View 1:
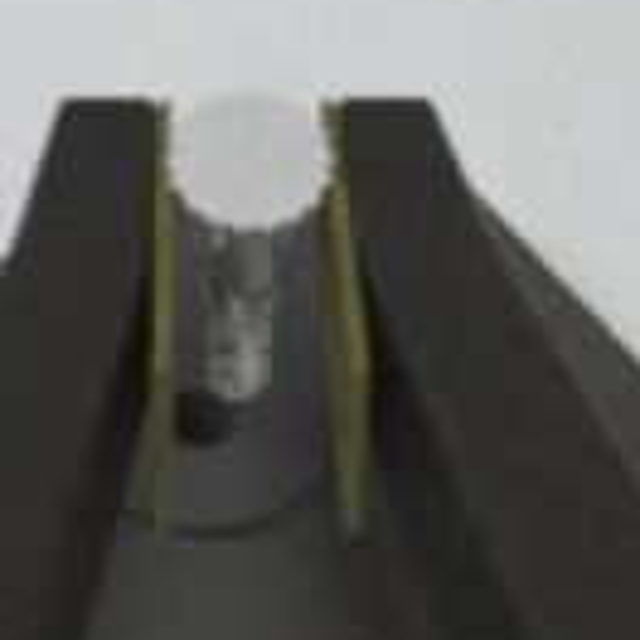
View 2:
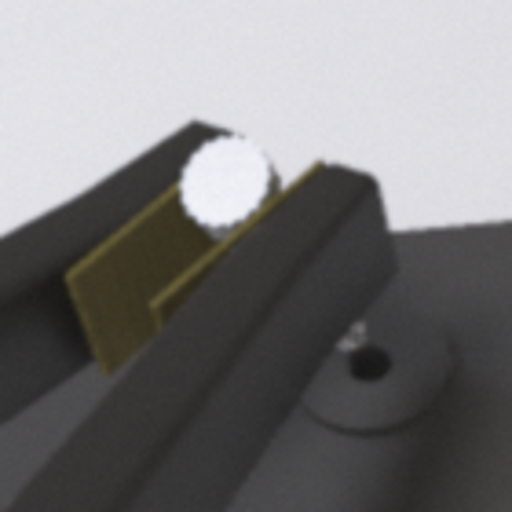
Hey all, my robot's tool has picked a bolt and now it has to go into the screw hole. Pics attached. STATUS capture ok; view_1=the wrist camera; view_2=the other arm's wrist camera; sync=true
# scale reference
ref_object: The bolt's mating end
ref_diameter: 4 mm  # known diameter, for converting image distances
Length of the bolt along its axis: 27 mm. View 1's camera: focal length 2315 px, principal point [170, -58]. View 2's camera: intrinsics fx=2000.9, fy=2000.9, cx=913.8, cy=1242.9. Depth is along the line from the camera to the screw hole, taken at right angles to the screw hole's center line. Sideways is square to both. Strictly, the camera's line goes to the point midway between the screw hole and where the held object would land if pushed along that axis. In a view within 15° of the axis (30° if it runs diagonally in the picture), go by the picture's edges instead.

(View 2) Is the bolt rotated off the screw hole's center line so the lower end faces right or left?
right

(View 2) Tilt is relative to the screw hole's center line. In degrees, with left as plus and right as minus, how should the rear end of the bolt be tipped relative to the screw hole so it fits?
-14°

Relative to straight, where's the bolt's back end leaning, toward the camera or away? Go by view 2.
It's leaning toward the camera.

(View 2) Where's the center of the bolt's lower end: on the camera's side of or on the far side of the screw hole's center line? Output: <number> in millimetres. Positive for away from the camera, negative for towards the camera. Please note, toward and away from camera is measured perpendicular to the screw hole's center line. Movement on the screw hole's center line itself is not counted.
-3.2
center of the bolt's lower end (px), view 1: [238, 372]
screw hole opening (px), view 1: [198, 416]
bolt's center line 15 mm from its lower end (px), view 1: [244, 260]
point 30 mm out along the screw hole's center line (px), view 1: [254, 102]
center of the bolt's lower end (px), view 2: [351, 334]
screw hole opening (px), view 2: [369, 362]
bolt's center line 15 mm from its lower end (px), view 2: [284, 253]
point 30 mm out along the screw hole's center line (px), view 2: [295, 151]
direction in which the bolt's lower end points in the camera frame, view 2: [0.19, 0.12, 0.97]
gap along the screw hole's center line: 8.3 mm
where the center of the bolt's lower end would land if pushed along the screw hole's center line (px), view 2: [370, 386]
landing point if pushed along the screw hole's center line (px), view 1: [223, 450]
